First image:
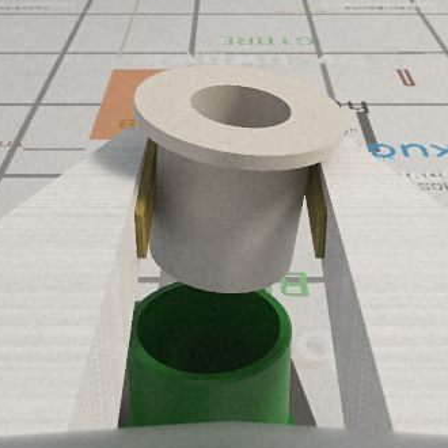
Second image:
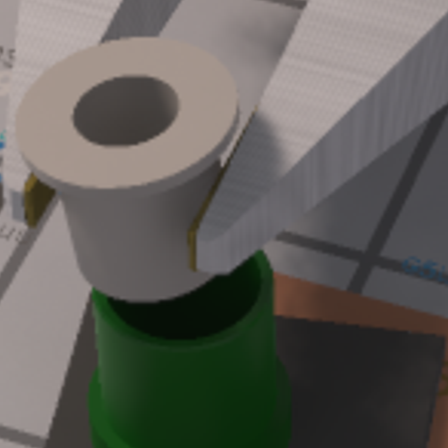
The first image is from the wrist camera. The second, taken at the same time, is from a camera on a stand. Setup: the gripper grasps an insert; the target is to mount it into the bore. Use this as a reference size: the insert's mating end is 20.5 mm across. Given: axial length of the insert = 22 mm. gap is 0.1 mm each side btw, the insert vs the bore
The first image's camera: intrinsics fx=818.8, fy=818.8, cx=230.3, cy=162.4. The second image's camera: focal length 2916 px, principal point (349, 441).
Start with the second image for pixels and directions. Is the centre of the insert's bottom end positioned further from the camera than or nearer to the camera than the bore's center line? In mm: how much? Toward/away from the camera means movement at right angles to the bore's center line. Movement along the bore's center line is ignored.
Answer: 3.0 mm nearer
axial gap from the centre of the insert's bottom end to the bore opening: 10.2 mm
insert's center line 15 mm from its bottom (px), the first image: (233, 156)
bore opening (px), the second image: (183, 281)
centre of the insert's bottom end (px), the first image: (220, 249)
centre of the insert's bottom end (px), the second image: (155, 244)
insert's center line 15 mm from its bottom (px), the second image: (135, 156)
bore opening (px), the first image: (208, 324)

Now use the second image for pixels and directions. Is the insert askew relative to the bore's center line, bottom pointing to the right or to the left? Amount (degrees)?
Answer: 6° right
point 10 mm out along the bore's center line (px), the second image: (179, 227)
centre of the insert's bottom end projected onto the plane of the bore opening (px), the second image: (158, 299)

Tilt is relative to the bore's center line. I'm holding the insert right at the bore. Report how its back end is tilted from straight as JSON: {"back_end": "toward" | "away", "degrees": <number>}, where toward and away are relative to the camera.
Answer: {"back_end": "away", "degrees": 3}

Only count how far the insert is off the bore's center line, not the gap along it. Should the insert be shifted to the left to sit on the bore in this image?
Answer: No
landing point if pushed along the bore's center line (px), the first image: (221, 306)
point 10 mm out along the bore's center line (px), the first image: (207, 266)
